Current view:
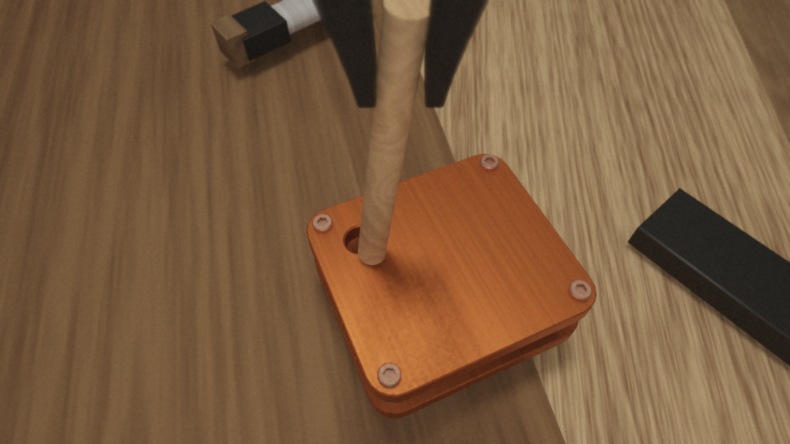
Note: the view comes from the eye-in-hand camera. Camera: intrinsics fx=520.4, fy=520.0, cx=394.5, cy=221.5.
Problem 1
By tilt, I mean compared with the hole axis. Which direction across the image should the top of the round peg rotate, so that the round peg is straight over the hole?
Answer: Left

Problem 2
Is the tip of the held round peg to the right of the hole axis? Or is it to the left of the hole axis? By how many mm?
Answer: right, 2.7 mm

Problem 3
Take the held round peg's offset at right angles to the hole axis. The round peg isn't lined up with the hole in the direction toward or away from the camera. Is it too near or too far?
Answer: Too near

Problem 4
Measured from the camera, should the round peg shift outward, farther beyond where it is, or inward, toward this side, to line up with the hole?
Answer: Outward
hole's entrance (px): [360, 239]
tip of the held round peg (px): [371, 252]
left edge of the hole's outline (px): [344, 240]
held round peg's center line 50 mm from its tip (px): [390, 126]
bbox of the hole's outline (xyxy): [344, 225, 376, 252]
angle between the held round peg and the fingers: 27°

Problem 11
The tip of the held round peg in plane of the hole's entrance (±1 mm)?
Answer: yes
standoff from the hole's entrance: 0.8 mm
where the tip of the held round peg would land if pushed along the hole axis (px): [371, 254]
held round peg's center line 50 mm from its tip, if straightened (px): [359, 127]
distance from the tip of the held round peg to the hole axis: 6.1 mm
